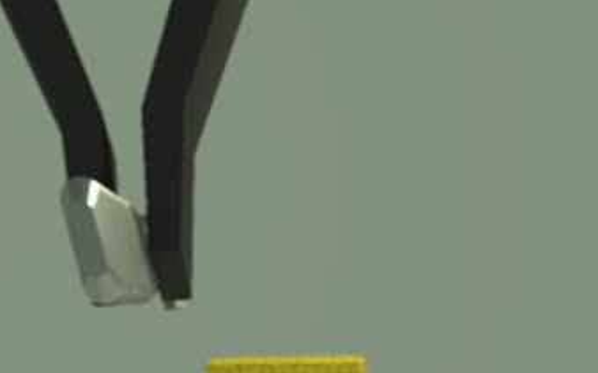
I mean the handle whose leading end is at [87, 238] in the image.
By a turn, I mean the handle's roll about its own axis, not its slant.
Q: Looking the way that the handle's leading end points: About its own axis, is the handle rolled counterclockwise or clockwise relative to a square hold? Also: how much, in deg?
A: clockwise, 10 degrees
